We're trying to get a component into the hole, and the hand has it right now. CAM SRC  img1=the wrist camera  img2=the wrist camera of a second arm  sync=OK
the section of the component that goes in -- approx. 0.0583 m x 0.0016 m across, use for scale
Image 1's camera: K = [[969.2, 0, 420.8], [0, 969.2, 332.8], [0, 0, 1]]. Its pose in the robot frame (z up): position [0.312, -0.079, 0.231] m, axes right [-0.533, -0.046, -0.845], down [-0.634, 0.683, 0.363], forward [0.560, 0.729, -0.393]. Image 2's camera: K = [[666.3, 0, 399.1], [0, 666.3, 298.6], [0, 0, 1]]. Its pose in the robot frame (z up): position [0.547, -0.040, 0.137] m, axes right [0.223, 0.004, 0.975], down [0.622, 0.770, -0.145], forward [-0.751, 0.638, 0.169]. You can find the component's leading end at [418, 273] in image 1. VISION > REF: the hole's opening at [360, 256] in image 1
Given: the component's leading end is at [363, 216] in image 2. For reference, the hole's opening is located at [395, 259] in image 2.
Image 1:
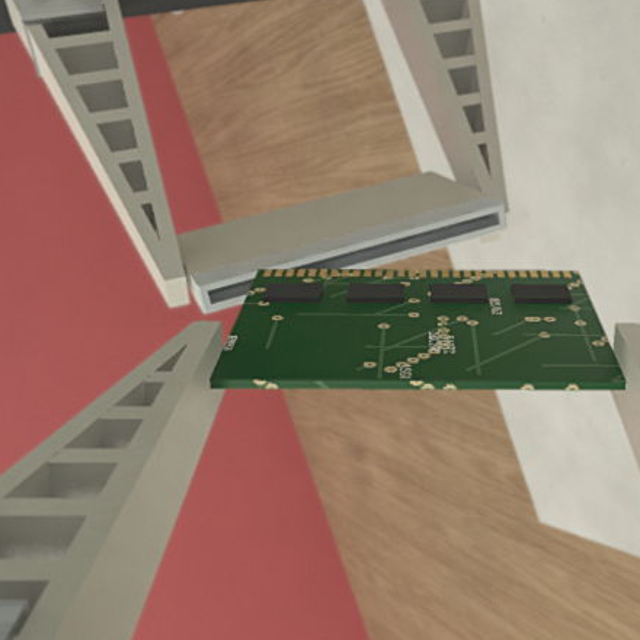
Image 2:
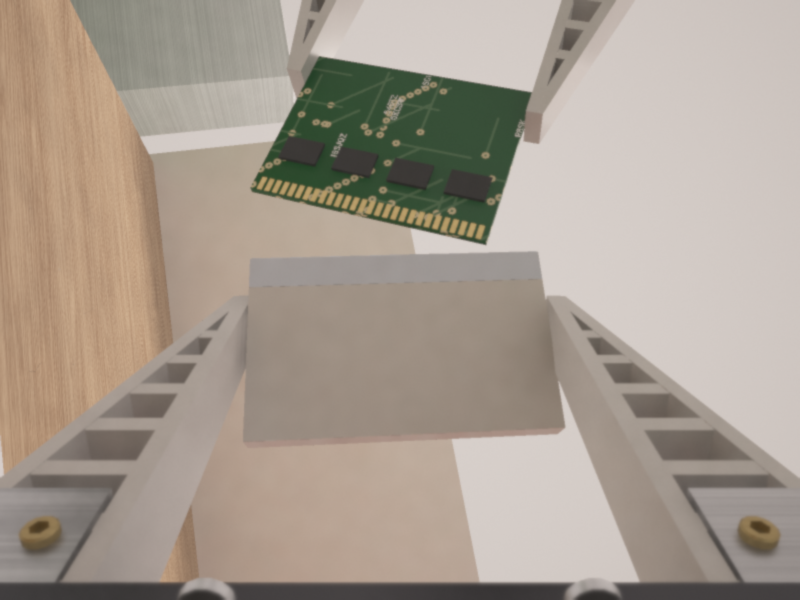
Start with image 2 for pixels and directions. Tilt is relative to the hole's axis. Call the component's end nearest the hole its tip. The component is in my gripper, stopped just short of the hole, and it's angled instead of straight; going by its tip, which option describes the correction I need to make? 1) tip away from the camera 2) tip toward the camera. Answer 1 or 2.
1
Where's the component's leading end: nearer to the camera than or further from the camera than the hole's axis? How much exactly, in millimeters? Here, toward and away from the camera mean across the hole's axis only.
Further, 2 mm
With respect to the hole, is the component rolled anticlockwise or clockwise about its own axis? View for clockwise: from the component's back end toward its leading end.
Clockwise
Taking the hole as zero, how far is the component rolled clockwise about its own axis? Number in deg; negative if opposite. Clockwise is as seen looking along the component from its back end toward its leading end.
9
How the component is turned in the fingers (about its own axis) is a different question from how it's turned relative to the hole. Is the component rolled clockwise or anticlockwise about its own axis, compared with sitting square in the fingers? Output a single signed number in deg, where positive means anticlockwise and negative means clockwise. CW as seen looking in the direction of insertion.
0
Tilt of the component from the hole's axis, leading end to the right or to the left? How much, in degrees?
Left, 22°
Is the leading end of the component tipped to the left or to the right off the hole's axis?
Left
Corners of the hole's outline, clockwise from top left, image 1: [207, 290], [498, 211], [500, 224], [210, 304]
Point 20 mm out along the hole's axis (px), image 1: [396, 283]
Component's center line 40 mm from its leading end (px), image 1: [418, 368]
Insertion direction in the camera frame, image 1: [-0.37, -0.31, 0.88]
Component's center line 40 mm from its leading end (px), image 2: [416, 90]
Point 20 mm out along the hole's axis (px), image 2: [391, 183]
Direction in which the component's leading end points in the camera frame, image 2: [-0.32, 0.85, -0.41]
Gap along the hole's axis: 13 mm
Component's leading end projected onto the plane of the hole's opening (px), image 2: [365, 264]
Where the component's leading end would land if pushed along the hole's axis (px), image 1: [394, 256]
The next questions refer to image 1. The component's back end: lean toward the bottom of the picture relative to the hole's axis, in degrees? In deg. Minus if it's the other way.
4
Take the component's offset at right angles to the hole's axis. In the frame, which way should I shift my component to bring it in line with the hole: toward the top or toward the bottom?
top
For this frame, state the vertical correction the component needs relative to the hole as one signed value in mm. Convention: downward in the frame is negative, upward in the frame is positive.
+1 mm
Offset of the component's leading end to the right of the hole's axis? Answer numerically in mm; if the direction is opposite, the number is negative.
7
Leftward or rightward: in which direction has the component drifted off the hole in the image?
Rightward
